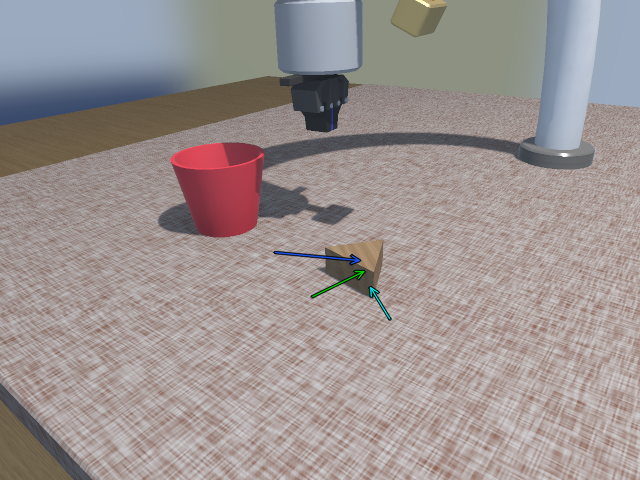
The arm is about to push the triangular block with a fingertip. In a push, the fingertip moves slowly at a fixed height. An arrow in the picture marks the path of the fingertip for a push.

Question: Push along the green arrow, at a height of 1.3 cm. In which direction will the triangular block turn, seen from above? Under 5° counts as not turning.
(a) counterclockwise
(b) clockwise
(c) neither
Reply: a

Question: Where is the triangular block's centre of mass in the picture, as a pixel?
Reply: (360, 265)
